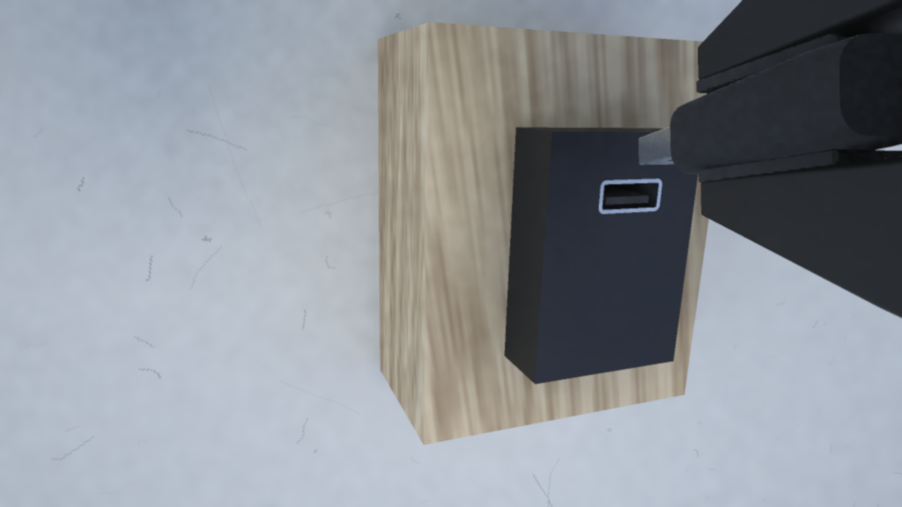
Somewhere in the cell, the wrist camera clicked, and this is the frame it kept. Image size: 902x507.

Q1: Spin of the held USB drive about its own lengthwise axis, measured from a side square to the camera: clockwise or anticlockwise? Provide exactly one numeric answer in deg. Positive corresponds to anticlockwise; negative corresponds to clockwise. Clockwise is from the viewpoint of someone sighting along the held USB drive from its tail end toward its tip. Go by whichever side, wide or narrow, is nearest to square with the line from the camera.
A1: -14
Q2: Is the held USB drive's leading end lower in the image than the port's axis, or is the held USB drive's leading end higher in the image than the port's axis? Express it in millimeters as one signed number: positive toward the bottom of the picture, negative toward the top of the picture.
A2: -9.0
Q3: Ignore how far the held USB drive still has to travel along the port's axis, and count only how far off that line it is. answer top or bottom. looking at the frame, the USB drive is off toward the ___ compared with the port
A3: top
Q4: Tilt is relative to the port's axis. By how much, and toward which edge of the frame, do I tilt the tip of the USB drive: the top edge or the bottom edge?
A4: 11° toward the top edge
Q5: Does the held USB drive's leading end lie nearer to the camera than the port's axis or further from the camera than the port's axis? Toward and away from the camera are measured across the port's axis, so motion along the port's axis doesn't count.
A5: Nearer
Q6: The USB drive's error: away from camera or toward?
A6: Toward the camera.
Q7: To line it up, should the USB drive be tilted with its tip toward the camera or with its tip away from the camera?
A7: Tilt it 15° with its tip toward the camera.
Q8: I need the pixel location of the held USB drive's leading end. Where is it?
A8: (671,150)
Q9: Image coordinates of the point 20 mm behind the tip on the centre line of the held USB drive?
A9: (747,129)
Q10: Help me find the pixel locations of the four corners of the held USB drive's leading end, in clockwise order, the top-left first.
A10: (637,137), (705,137), (705,163), (638,165)
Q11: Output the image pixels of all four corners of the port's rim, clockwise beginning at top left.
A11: (604,184), (659,182), (656,207), (601,210)
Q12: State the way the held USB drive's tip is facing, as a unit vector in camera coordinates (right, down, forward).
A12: [-0.14, -0.03, 0.99]
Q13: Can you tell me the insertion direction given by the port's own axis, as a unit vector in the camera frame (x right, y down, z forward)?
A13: [-0.35, -0.25, 0.90]
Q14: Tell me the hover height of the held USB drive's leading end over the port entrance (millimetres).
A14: 9.1
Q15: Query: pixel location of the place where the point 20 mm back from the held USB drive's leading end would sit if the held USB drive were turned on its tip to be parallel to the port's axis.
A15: (773,164)
